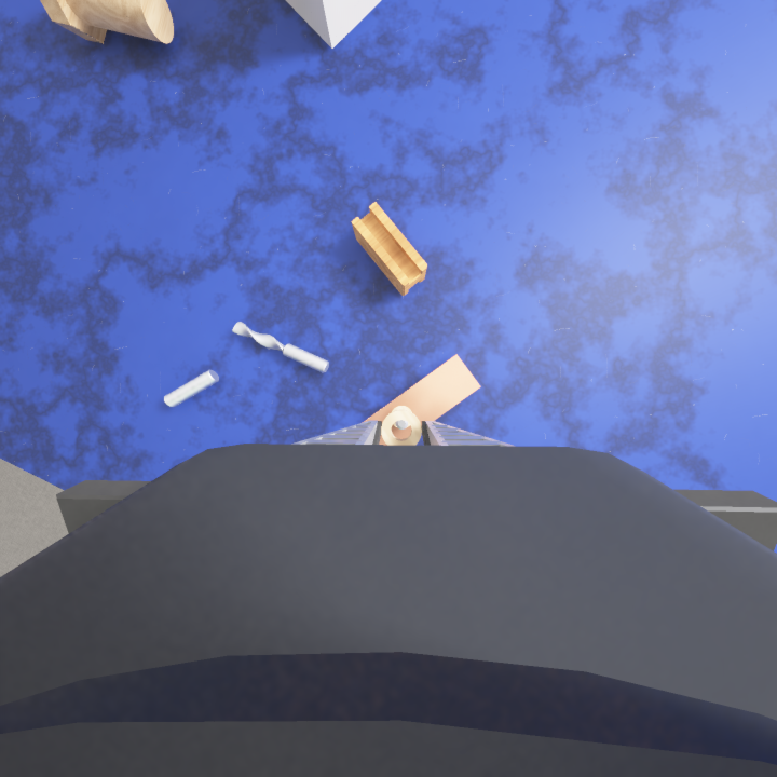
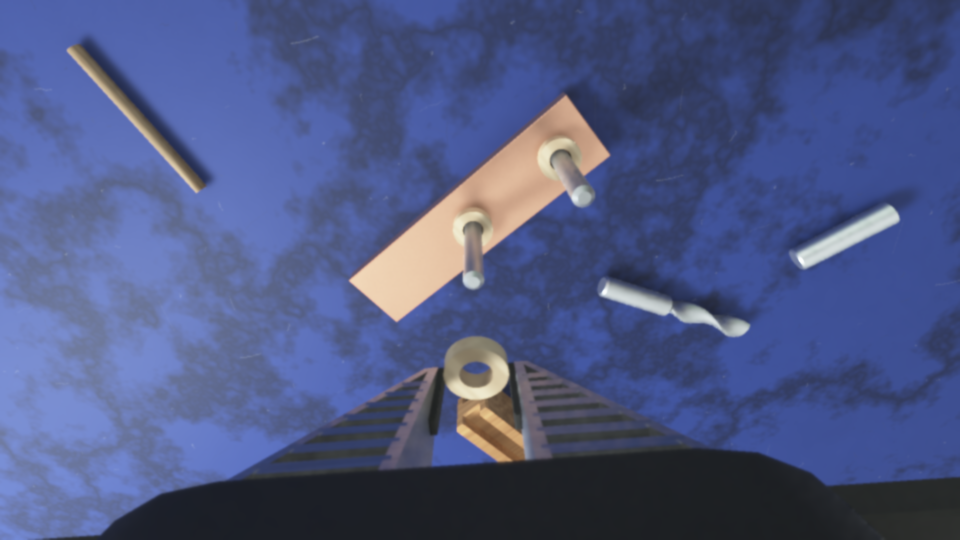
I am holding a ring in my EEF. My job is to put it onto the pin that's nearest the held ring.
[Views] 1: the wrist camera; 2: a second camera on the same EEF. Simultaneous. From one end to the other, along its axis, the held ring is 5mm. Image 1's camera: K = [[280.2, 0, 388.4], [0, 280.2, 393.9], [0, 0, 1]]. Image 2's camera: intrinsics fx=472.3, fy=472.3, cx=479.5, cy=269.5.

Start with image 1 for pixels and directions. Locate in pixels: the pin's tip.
(401, 423)
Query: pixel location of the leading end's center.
(401, 428)
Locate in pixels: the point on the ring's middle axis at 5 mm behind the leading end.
(401, 430)
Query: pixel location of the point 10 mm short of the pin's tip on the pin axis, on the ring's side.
(401, 425)
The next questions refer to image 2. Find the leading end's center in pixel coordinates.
(476, 361)
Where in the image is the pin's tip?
(473, 282)
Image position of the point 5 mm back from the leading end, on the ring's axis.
(476, 374)
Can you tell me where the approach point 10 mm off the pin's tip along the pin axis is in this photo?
(473, 298)
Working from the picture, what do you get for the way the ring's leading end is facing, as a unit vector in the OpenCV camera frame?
[-0.02, -0.47, 0.88]
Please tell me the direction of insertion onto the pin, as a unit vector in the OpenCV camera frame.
[-0.02, -0.47, 0.88]
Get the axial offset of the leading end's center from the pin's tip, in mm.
38.2 mm
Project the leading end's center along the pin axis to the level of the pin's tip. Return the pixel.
(474, 286)
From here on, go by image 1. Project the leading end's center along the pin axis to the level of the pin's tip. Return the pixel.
(401, 420)
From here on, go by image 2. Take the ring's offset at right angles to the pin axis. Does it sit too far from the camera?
Yes.
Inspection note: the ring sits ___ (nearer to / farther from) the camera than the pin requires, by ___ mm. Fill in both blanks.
Farther from, 1.7 mm
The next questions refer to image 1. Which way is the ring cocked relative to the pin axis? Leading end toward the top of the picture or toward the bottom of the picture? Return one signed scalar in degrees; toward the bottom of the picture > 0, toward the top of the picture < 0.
0
